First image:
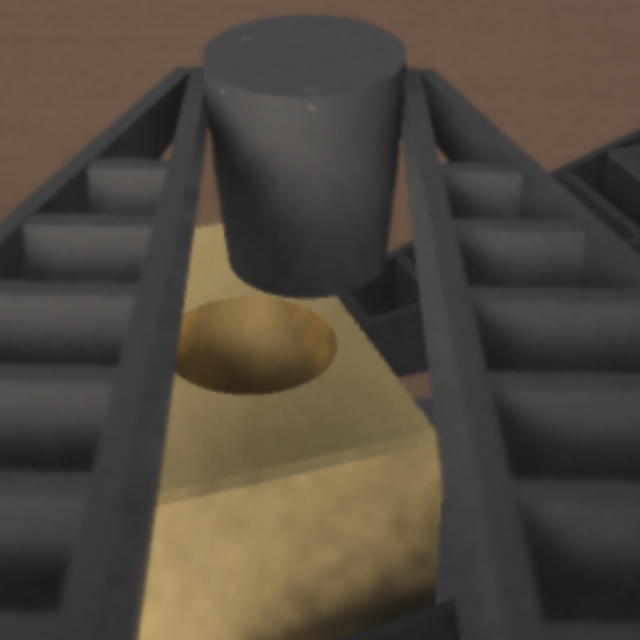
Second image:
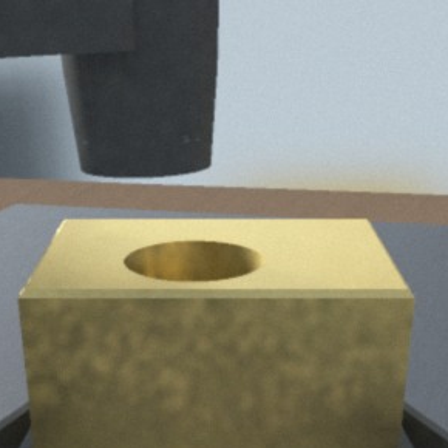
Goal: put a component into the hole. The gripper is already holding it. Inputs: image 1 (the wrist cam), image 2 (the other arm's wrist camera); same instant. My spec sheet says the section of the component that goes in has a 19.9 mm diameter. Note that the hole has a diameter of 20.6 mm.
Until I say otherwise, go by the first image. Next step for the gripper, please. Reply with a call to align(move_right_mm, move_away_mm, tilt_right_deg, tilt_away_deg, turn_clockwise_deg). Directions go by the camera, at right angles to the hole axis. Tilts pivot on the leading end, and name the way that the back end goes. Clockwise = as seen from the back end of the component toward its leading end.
align(-6.6, 4.2, 1, 2, 0)

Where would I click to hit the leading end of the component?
(307, 254)

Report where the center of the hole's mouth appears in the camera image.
(249, 343)

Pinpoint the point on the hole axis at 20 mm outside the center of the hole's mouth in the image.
(248, 191)

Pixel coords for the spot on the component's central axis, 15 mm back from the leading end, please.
(305, 133)

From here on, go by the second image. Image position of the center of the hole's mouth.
(194, 259)

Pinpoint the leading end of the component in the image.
(146, 166)

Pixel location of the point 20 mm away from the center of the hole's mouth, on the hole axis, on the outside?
(192, 117)

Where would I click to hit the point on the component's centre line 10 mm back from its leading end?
(141, 87)

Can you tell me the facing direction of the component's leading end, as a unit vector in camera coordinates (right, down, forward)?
[0.02, 0.90, 0.42]

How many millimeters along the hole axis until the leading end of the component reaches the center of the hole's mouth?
14.4 mm

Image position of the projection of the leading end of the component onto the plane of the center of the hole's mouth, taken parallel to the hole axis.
(149, 269)

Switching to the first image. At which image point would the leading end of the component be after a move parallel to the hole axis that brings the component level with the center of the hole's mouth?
(306, 363)

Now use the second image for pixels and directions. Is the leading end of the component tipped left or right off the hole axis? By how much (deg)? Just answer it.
1° right

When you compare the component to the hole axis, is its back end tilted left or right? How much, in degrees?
1° left
